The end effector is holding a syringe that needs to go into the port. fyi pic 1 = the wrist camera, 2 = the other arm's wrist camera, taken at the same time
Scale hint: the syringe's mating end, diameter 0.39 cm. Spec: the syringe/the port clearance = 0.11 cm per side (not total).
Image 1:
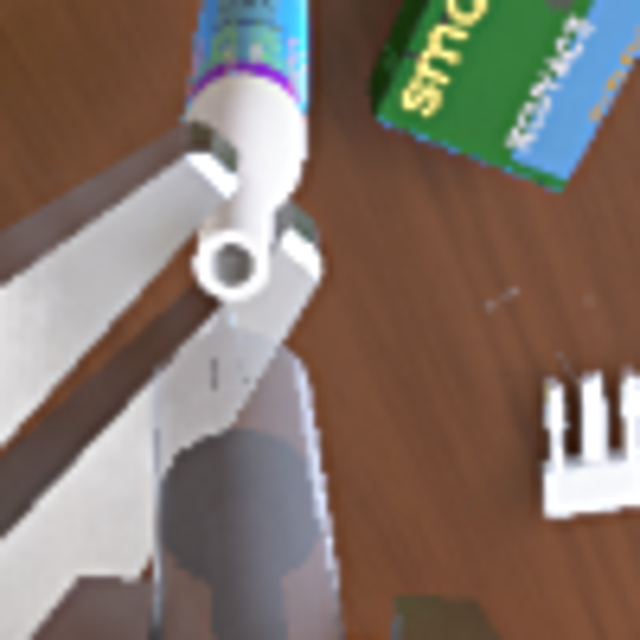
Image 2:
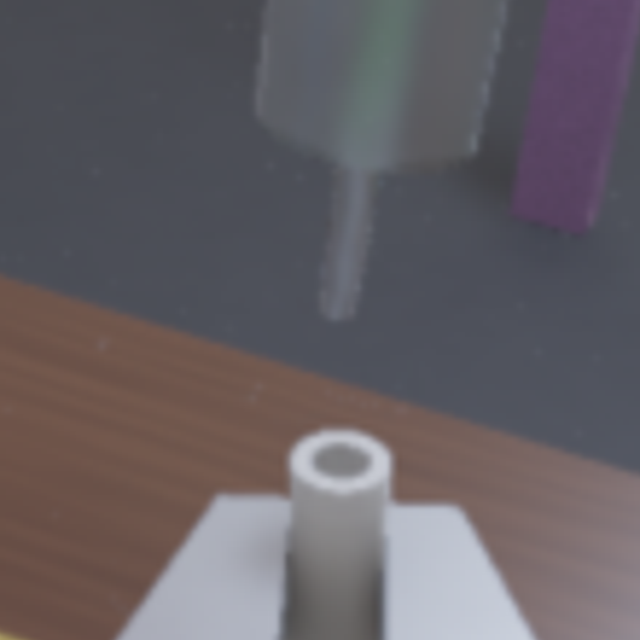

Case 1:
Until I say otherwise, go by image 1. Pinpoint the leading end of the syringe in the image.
x=222, y=318
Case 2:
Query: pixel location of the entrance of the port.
x=232, y=265
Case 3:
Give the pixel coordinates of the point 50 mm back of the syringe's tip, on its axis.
x=246, y=585
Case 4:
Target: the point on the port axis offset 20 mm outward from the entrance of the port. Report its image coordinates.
x=226, y=342
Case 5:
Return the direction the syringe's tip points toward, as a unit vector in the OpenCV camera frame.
[-0.06, -0.70, 0.71]
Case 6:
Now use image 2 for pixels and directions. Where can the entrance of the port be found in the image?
x=341, y=460
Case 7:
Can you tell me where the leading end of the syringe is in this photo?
x=336, y=311
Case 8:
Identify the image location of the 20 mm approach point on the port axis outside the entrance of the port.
x=350, y=272
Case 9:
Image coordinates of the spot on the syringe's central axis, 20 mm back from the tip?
x=372, y=89
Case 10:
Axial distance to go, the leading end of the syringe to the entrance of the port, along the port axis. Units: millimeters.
16 mm
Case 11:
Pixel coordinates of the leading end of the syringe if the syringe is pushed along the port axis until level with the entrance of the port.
x=330, y=458
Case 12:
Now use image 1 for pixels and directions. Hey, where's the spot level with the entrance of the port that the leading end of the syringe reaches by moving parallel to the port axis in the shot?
x=228, y=258
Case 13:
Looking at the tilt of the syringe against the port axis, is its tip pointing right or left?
Left
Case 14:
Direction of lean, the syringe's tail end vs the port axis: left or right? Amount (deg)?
Right, 5°
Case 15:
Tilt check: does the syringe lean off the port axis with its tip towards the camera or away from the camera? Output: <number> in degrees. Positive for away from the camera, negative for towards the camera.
-3
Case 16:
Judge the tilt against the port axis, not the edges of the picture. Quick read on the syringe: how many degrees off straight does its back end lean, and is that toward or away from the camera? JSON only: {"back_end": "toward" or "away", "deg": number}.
{"back_end": "away", "deg": 3}
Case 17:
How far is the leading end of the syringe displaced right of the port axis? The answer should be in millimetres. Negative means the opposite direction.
-1
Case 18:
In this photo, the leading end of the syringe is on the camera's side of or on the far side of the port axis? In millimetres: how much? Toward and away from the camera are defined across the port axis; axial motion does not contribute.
Camera's side, 1 mm
